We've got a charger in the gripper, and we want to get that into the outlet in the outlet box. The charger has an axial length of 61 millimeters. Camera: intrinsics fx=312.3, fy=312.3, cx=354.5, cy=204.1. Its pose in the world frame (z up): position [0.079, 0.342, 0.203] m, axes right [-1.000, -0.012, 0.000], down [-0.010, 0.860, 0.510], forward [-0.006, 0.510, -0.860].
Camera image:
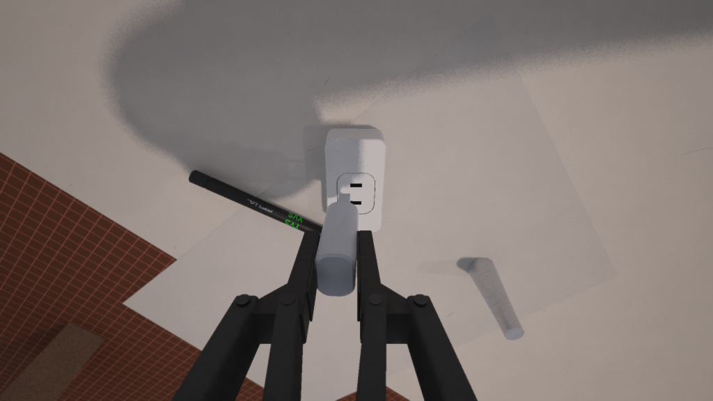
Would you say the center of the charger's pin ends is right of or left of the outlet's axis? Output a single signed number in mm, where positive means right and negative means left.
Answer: -6

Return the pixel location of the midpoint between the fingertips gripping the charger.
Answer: [338, 244]

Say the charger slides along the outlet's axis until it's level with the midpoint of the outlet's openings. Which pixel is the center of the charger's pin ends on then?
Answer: [345, 188]

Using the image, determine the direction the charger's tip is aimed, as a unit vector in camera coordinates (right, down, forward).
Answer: [0.04, -0.49, 0.87]

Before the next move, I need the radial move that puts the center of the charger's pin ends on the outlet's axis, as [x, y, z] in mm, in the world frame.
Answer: [-6.4, 4.4, 0.0]

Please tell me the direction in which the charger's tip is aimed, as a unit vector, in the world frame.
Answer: [-0.04, 0.02, -1.00]

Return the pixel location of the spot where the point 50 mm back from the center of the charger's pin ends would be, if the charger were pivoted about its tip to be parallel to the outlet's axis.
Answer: [341, 261]

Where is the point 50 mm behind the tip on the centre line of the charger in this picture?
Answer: [337, 259]

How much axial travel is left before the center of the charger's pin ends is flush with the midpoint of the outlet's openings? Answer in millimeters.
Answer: 20 mm

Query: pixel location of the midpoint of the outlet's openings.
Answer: [355, 194]

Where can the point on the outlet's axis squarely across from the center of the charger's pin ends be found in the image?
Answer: [355, 210]

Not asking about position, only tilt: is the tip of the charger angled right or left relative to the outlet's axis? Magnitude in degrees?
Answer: Right, 2.3°

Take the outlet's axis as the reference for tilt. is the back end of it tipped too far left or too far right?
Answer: left

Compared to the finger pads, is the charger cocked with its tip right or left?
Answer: Right

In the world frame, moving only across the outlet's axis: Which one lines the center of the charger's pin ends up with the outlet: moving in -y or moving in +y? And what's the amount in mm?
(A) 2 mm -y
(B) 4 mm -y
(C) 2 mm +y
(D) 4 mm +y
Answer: D

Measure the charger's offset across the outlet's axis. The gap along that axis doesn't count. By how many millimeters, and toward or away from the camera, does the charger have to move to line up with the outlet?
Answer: 4 mm away from the camera.

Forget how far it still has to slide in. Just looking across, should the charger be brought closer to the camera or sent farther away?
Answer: farther away

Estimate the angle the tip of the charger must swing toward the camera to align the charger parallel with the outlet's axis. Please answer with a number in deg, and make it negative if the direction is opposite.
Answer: +1.0

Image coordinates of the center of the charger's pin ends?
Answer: [345, 204]
